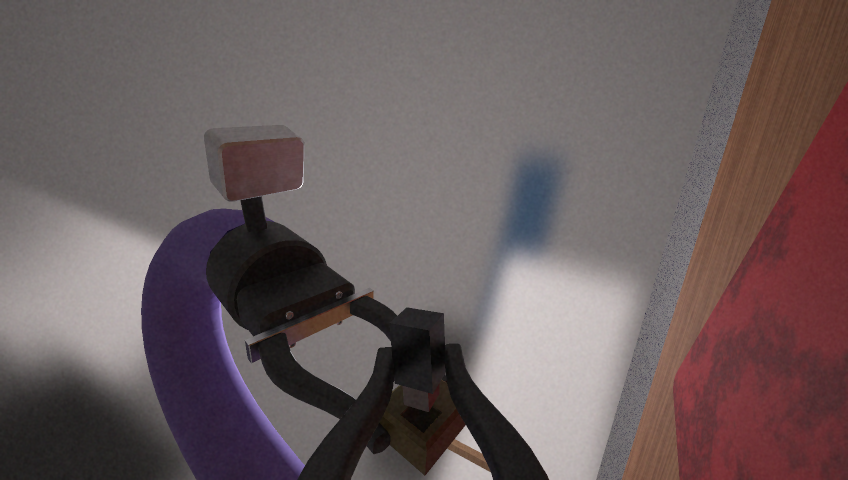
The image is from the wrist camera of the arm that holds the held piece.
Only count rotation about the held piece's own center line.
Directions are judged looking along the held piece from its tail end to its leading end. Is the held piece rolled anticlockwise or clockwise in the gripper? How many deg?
Clockwise, 26°

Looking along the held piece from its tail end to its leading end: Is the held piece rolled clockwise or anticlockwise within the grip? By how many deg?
Clockwise, 26°

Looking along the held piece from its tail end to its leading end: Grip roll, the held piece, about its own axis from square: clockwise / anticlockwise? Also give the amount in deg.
Clockwise, 26°
